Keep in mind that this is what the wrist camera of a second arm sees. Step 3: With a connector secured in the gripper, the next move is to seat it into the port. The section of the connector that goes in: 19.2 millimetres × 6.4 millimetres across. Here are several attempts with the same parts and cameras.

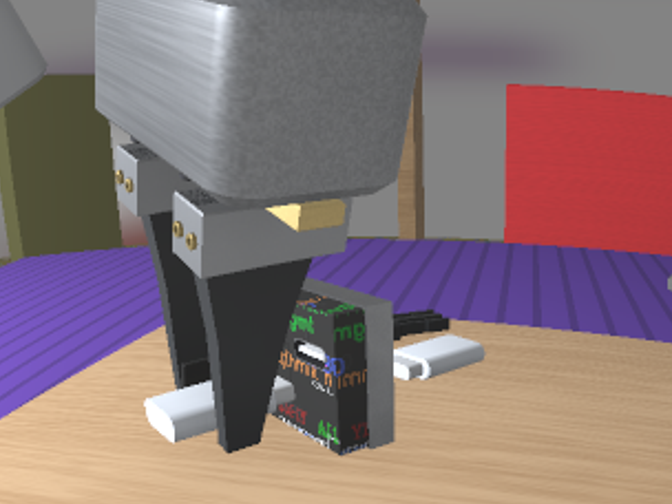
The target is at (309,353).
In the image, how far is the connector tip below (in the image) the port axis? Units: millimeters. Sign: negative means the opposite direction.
8.0
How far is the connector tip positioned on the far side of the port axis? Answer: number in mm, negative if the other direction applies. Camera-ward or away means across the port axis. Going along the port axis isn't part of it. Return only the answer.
7.5
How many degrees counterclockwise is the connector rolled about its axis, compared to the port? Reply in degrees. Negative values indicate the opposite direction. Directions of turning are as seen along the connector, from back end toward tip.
-0.7
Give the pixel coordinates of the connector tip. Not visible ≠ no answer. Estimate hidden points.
(280,385)

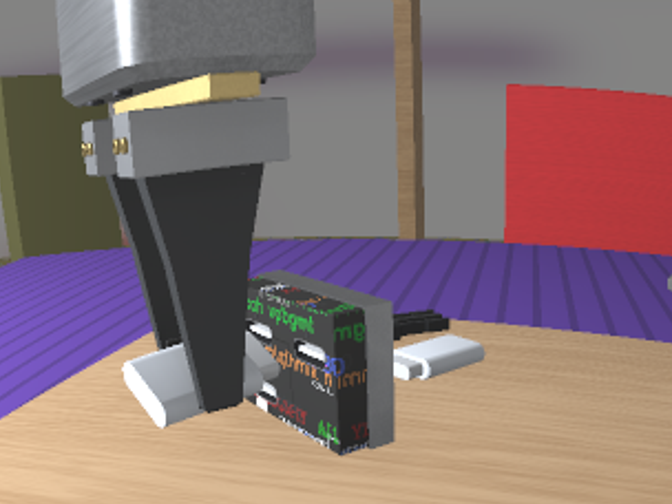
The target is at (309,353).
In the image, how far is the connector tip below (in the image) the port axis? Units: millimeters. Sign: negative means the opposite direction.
-3.7
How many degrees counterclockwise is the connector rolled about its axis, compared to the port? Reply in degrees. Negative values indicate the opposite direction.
-30.0
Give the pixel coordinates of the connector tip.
(262,354)

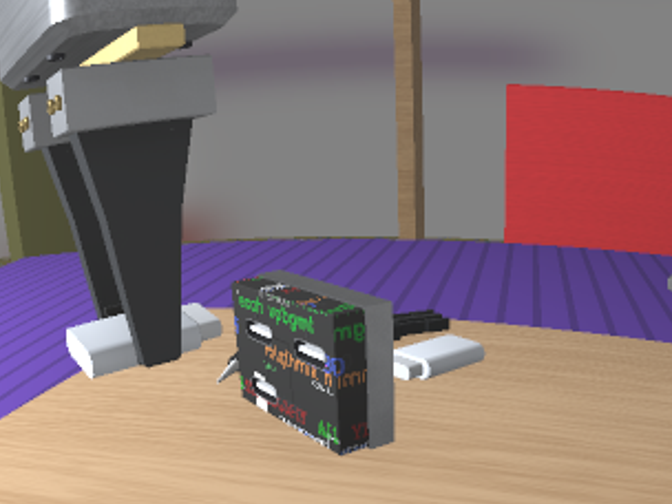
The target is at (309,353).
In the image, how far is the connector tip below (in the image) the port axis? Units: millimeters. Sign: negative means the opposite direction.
-19.1
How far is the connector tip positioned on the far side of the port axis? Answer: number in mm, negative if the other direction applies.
6.7
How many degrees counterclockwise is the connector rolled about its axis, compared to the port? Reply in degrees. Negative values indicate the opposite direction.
-11.1
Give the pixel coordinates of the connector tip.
(208,319)

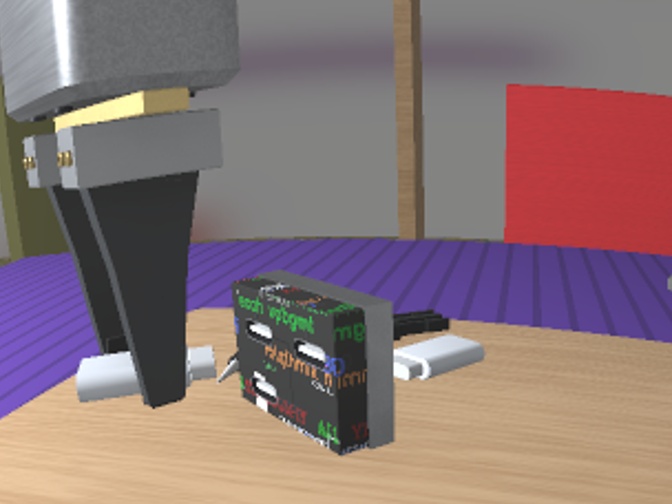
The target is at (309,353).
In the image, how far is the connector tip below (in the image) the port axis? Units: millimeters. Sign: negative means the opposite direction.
-5.4
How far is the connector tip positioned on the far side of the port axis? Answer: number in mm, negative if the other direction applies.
9.1
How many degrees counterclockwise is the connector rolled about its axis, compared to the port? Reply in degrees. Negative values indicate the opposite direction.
0.0
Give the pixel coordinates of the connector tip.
(214,361)

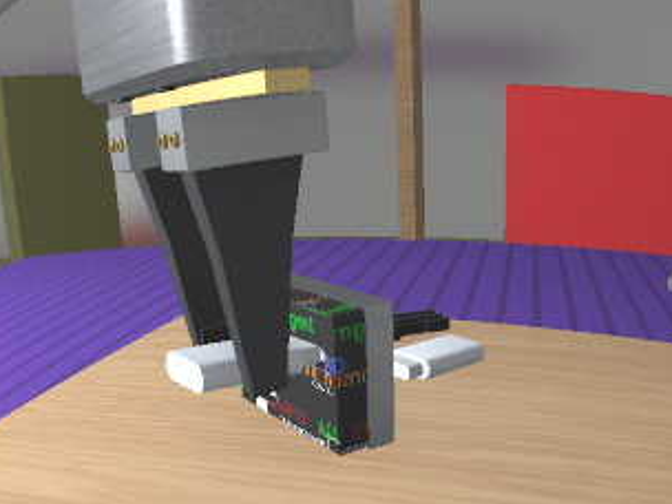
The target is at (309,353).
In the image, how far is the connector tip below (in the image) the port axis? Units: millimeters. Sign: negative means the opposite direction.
-1.8
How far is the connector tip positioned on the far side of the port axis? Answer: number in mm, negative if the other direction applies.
-1.0
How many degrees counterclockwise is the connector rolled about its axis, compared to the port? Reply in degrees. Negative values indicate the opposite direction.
0.0
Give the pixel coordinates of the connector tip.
(304,349)

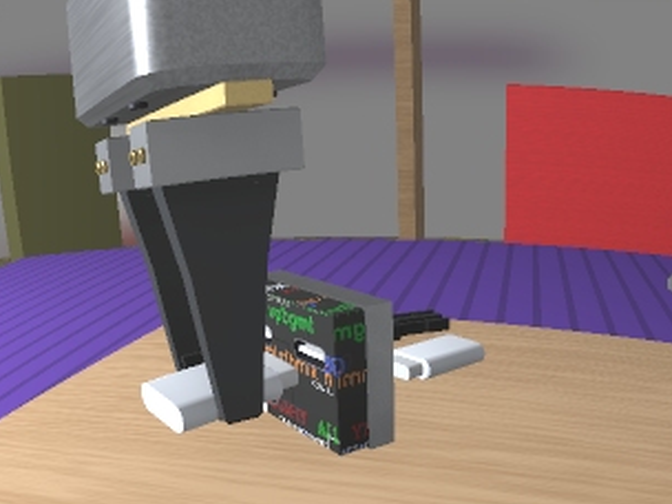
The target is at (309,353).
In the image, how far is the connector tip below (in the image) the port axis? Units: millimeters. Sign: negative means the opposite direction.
2.2
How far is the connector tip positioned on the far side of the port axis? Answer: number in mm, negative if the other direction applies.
-2.1
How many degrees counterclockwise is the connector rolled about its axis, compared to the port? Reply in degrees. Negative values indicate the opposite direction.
-8.5
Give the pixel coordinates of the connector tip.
(280,367)
